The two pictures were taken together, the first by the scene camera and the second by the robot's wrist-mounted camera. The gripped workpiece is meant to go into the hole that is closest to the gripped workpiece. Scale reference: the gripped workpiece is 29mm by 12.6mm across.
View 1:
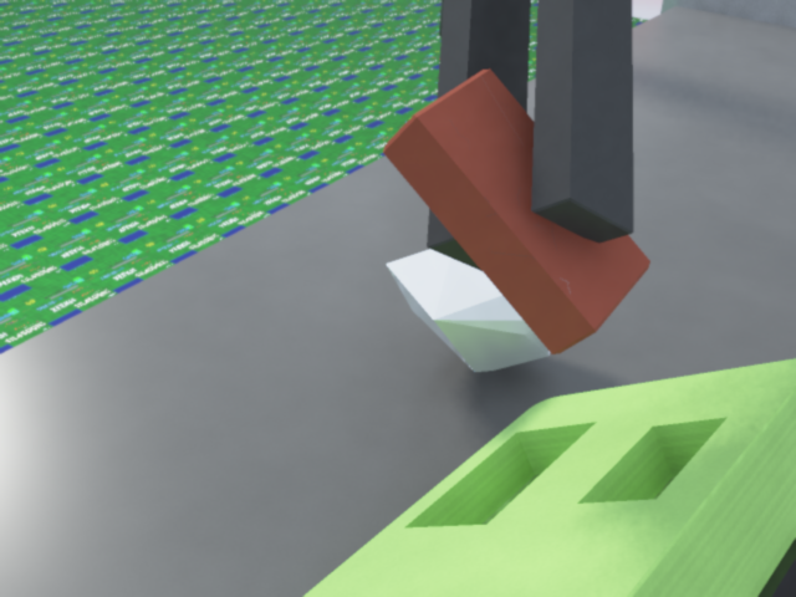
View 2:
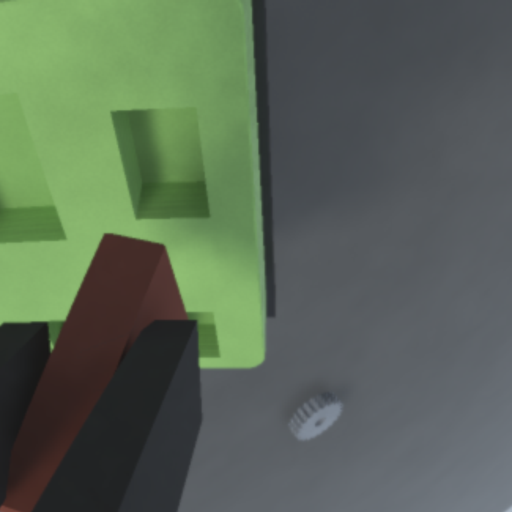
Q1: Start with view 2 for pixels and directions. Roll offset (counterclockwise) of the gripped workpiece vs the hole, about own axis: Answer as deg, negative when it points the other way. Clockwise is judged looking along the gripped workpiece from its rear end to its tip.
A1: 0

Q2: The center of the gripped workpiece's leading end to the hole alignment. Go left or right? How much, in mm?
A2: 0.9 mm left

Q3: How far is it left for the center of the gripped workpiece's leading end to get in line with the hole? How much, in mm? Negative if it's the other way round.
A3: 0.9

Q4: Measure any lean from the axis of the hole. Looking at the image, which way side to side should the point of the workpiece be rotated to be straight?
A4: Left

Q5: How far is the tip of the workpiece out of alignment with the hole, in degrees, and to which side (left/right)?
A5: 13 degrees, right
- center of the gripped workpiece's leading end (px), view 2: (150, 275)

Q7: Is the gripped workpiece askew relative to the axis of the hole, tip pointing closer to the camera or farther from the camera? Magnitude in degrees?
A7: 12° closer

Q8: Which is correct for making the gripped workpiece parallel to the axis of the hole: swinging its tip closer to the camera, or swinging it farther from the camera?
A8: farther
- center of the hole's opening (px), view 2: (163, 167)
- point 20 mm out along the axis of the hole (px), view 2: (152, 231)
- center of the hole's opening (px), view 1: (654, 459)
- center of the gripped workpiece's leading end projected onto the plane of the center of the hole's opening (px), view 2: (168, 161)
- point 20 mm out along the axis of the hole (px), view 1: (619, 374)
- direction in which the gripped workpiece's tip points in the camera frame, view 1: [0.64, 0.77, 0.01]

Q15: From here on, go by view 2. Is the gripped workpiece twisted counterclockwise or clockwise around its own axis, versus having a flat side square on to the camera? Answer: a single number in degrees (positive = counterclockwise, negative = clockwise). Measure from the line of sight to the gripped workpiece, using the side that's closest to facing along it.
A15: 22
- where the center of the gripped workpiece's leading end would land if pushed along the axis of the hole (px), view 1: (664, 454)

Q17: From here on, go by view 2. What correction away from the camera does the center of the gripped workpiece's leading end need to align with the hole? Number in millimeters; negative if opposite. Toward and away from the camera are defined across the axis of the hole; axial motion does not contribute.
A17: 2.2

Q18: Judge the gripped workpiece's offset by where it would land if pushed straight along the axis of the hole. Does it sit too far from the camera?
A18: No.
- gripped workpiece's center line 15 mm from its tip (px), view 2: (124, 340)
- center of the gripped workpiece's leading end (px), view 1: (605, 310)
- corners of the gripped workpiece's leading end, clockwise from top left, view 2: (111, 233), (163, 243), (185, 312), (139, 301)

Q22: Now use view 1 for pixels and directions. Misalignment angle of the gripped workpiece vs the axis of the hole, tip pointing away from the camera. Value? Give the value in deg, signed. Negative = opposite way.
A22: -3

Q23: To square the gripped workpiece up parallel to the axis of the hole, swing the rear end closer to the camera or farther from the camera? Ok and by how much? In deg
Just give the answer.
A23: 3° closer

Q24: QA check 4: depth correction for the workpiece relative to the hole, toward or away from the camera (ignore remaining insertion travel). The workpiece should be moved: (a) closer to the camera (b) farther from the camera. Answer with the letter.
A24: a

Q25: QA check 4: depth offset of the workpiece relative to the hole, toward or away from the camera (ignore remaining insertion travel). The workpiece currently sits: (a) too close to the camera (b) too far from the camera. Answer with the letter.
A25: b

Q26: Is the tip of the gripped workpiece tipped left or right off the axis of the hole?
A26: right

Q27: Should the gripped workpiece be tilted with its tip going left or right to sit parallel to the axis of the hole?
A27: left
